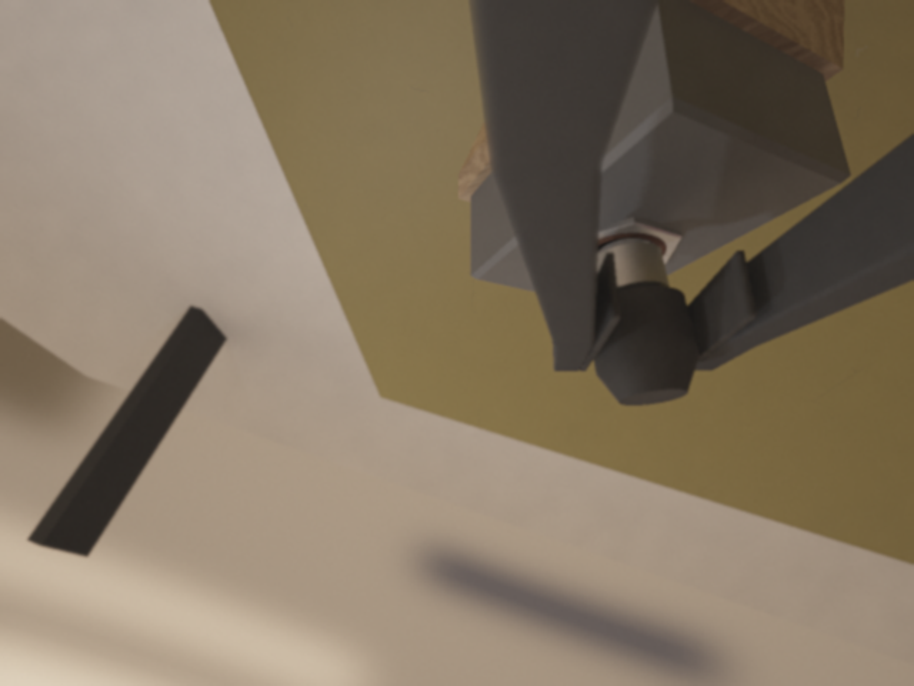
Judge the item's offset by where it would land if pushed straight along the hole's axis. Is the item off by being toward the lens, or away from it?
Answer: Toward the lens, 7.6 mm.
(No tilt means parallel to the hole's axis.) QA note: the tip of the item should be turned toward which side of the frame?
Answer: Right
